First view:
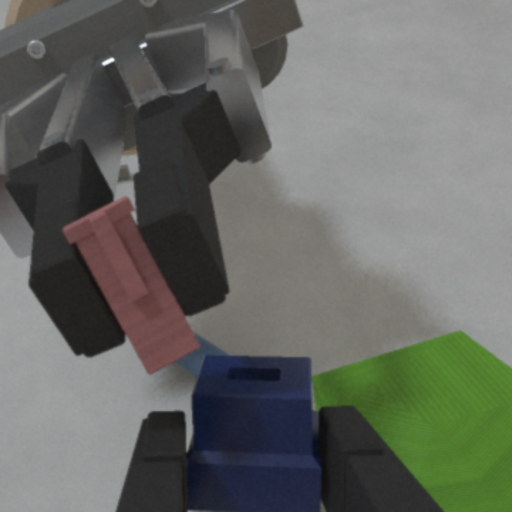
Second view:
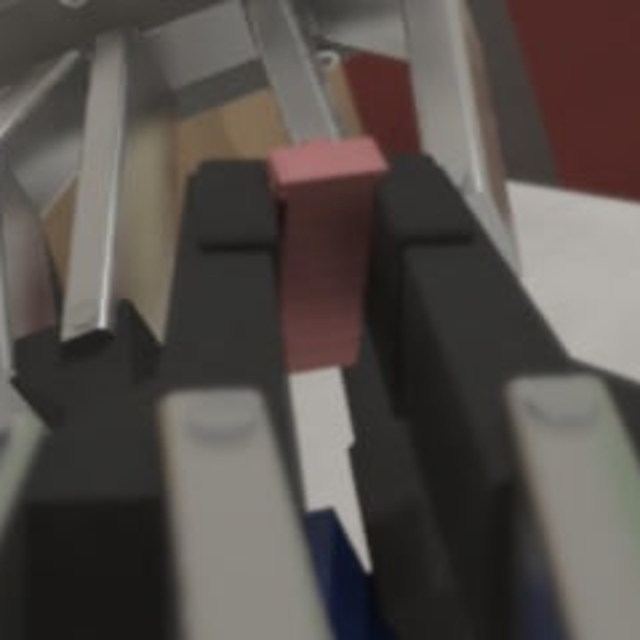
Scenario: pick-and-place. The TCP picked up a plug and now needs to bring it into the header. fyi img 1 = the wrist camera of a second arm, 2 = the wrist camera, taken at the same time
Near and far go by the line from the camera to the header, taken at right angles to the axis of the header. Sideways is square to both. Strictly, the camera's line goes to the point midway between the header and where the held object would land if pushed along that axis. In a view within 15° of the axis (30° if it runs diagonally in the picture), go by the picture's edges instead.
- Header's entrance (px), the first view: [254, 374]
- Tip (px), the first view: [173, 357]
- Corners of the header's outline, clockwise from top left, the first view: [229, 367], [280, 368], [280, 381], [226, 379]
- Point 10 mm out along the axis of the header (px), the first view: [252, 322]
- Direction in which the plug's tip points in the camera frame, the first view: [0.44, 0.87, 0.23]
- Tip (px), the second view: [309, 356]
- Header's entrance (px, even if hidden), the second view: [228, 594]
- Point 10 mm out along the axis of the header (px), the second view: [189, 527]
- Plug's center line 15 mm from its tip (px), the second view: [319, 243]
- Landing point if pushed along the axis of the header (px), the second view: [343, 428]
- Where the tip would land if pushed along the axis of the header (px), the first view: [176, 420]

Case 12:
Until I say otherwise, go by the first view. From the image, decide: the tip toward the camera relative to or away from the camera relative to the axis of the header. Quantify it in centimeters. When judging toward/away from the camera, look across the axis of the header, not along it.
1.54 cm toward

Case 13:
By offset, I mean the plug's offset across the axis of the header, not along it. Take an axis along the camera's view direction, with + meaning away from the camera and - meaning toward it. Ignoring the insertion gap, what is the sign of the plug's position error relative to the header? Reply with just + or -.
-

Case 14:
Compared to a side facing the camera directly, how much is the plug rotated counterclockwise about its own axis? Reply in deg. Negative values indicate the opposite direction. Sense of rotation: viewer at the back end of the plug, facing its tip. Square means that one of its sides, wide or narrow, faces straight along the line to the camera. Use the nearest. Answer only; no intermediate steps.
-0.6

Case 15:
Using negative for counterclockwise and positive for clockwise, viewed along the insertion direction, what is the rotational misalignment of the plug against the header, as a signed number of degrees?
-20.6°

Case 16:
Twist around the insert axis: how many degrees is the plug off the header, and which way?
20.6°, counterclockwise

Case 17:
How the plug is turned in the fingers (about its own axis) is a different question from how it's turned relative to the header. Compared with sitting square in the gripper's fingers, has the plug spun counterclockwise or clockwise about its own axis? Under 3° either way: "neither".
Counterclockwise

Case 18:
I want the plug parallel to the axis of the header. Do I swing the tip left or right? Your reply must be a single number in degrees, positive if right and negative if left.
-23.6

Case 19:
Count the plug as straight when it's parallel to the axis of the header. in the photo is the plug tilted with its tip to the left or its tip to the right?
right

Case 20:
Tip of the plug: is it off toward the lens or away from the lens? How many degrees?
Toward the lens, 1.7°

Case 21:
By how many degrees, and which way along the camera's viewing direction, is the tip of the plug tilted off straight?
1.7° toward the camera

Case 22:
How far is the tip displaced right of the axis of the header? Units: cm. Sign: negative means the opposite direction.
-1.34

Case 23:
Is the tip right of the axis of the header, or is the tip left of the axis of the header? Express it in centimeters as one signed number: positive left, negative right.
1.34

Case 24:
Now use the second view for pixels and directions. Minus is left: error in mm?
17.8 mm

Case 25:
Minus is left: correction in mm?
-17.8 mm

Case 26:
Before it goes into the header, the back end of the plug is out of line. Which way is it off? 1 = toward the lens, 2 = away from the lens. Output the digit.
1

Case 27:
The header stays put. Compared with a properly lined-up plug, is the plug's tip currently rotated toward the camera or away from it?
The tip is rotated 10.1° away from the camera.
